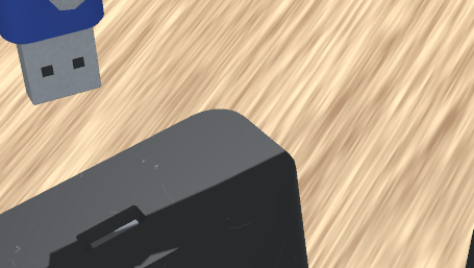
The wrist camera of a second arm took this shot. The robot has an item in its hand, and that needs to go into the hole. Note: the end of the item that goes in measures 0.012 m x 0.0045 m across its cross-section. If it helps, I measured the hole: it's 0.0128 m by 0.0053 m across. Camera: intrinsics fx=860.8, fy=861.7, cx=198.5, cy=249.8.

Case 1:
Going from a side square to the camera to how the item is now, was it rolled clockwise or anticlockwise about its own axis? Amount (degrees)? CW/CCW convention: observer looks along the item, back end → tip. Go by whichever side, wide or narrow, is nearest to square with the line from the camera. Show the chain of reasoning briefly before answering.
Across its tip, its midline runs from (29, 99) to (97, 81)
Square to the camera, that would run from (28, 96) to (99, 85)
So it's rolled about 12° anticlockwise
Answer: 12° anticlockwise
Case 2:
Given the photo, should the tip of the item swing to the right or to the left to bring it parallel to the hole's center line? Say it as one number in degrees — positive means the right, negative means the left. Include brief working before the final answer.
Tip at (64, 90)
10 mm back along its center line: (54, 37)
If it were straight, that would be at (46, 39)
The difference has a component of 8.6 px to the right
At about 6.25 px/mm, that's 8.6 / 6.25 = 1.4 mm
Its back end leans asin(1.4 / 10) = 8° that way, so its tip points to the left
Answer: +8
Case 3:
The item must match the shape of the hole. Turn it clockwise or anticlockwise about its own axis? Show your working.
Across its tip, its midline runs from (29, 99) to (97, 81)
Matched to the hole, that would run from (31, 101) to (96, 79)
So it's rolled about 7° clockwise
Answer: Anticlockwise
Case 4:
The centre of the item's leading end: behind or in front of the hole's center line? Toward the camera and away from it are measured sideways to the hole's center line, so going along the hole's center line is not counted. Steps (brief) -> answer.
Tip at (64, 90), hole at (111, 227)
Gap along the axis ≈ 25.6 mm
Pushed straight in, it lands at (102, 200)
Its miss has a component of 28.3 px away from the viewer
Scale that way ≈ 3.53 px/mm
Offset = 28.3 / 3.53 = 8.0 mm
Answer: Behind
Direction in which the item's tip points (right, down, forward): [0.05, 0.73, 0.68]
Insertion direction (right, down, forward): [0.17, 0.69, 0.71]
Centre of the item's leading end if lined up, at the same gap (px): (72, 116)
